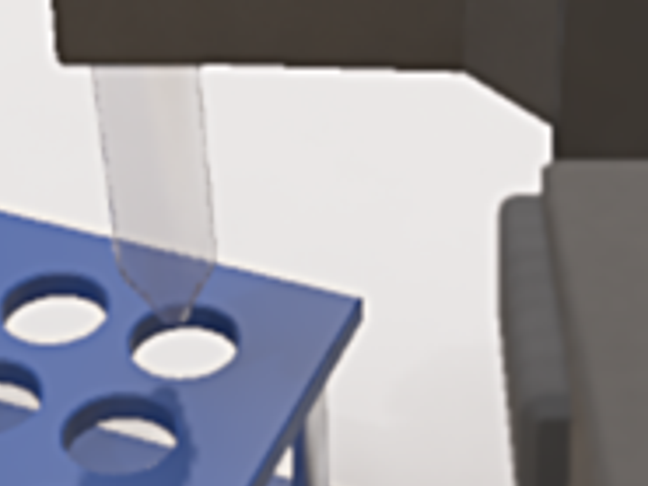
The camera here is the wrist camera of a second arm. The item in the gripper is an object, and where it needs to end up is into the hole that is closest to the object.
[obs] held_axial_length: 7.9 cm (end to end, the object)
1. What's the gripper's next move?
Tilt the object's tail end 2 degrees to the right and 10 degrees further from the camera, pivoting on its lower end. Move the object 1 mm to the right and 4 mm further from the camera. Then push it straight in.
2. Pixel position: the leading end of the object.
(173, 315)
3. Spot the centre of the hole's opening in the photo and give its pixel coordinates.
(183, 338)
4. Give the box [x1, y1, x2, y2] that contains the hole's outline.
[129, 303, 237, 374]
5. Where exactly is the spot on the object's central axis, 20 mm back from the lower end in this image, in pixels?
(160, 202)
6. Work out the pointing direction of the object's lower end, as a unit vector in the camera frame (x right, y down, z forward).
[0.01, 0.76, 0.65]
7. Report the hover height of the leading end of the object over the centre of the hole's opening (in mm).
7 mm
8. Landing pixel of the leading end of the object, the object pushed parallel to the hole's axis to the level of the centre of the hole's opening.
(176, 361)
